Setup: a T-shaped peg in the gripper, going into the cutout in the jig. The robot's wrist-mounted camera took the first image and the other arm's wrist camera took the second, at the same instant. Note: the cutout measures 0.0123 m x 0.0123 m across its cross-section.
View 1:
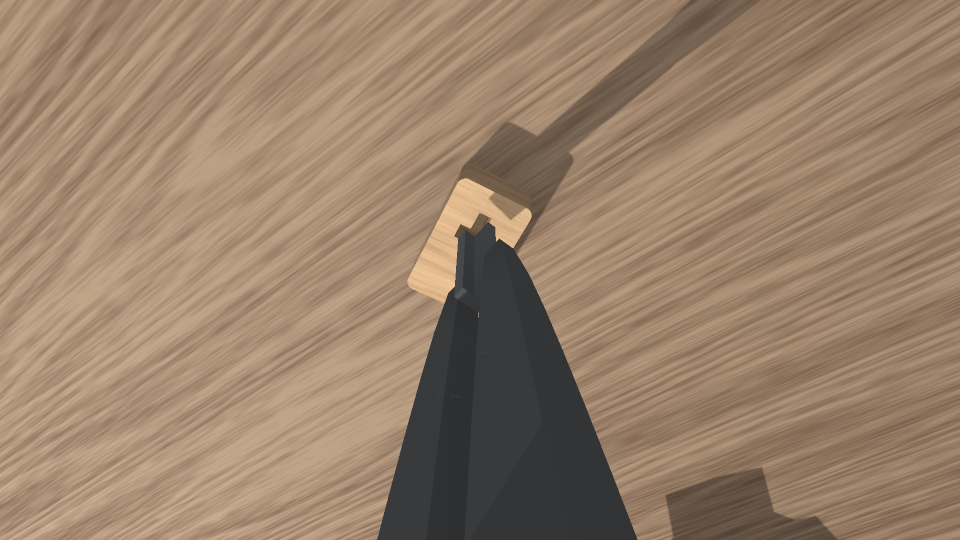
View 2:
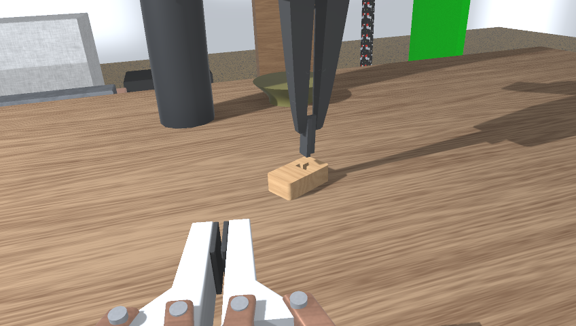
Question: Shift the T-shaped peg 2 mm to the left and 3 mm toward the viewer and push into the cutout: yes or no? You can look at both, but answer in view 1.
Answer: No. That move goes the wrong way. Tilt the T-shaped peg's rear end 4.3° to the left, pivoting on its tip. Roll it 12.2° anticlockwise, as seen from its rear end. Shift the T-shaped peg 2 mm to the left and 3 mm away from the viewer. Then guide it straight in.
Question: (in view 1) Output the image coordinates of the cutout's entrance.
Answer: (477, 229)
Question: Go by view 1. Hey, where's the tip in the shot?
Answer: (481, 235)
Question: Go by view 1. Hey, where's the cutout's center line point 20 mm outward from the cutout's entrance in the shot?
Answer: (472, 257)
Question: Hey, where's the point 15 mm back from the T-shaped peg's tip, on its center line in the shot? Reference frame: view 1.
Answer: (481, 258)
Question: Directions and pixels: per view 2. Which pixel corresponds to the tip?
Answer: (308, 153)
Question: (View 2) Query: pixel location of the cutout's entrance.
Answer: (305, 165)
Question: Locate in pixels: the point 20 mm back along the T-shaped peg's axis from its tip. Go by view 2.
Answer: (309, 132)
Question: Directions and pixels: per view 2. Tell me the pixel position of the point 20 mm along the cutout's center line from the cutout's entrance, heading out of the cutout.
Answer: (304, 143)
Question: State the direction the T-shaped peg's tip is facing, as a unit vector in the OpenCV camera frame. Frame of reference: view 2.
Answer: [-0.02, 0.88, 0.47]
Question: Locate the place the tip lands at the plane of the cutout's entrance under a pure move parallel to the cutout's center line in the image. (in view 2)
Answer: (308, 164)
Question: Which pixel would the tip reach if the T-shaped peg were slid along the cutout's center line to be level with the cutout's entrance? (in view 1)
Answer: (483, 223)
